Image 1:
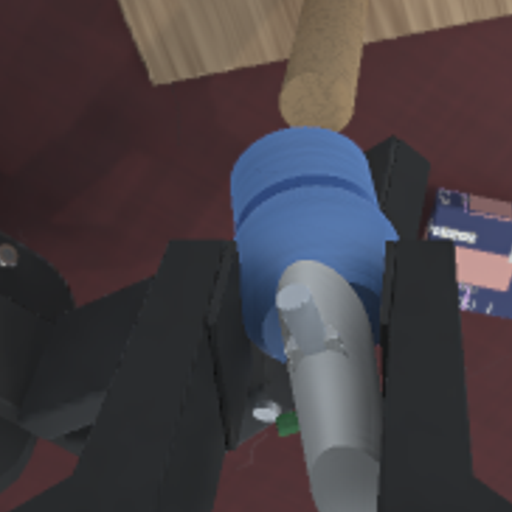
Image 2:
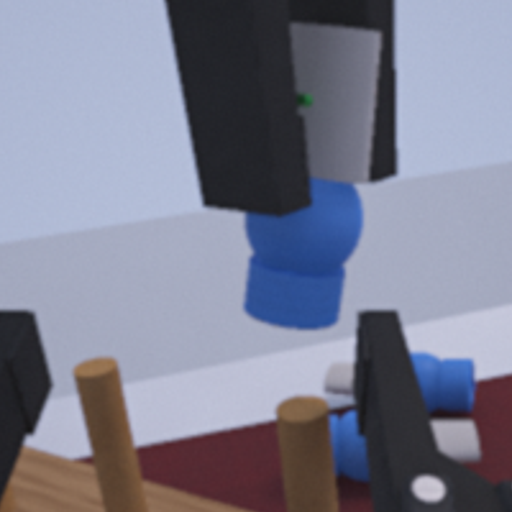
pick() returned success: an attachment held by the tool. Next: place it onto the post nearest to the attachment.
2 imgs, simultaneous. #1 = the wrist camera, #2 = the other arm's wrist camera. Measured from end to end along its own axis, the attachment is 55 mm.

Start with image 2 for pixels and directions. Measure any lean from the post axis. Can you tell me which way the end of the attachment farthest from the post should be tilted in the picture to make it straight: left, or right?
Left
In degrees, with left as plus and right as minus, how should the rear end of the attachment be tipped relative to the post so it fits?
+13°
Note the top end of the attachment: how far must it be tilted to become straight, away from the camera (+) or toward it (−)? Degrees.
-4°
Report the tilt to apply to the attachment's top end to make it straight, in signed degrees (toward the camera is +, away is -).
+4°
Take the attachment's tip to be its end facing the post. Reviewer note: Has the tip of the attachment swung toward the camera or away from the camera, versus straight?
The tip has swung 4° toward the camera.
